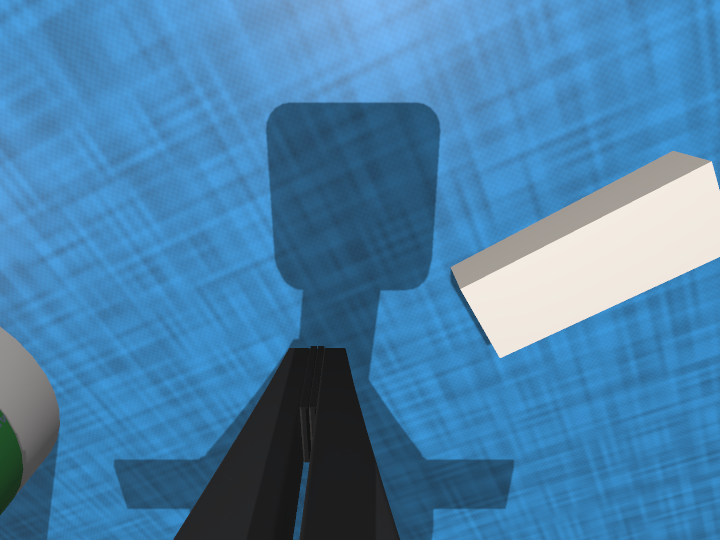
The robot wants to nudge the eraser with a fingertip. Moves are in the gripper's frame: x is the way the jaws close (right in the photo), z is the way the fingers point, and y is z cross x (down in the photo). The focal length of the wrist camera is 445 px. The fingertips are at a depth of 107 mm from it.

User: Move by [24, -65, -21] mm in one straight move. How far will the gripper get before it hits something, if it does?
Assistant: All the way

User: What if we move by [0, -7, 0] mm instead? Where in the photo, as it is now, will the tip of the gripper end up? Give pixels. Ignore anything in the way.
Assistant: [317, 346]

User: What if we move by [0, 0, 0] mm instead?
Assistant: [318, 369]
